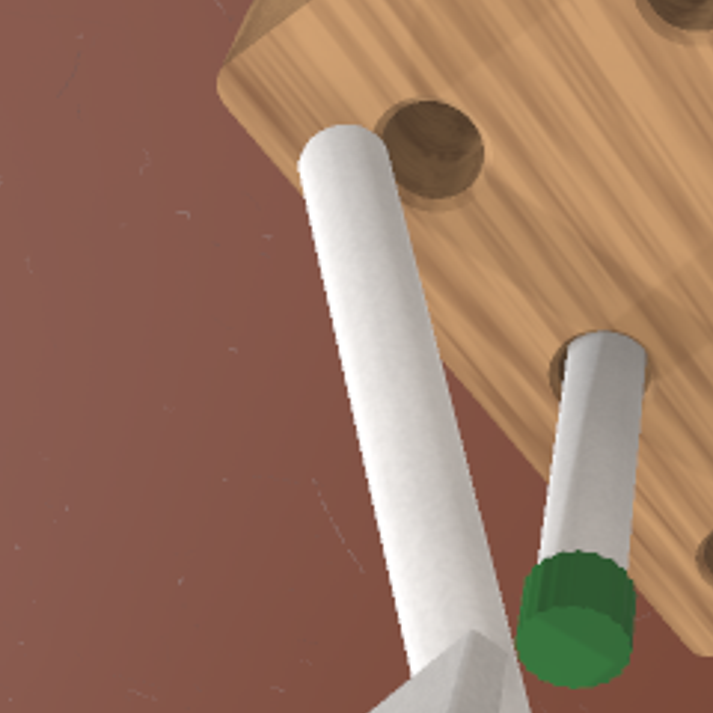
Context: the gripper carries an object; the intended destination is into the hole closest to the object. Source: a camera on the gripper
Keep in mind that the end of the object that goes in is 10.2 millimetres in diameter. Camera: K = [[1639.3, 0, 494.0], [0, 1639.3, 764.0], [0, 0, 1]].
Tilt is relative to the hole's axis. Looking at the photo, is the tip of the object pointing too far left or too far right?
It's pointing too far left.
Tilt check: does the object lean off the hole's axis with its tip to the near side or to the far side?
near side
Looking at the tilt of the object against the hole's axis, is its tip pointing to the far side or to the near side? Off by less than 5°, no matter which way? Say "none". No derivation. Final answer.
near side
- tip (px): (342, 156)
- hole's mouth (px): (431, 155)
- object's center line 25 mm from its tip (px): (383, 329)
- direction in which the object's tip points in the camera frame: [-0.21, -0.89, 0.41]
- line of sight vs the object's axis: 45°
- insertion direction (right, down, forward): [0.11, -0.75, 0.65]
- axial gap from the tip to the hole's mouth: 5.9 mm
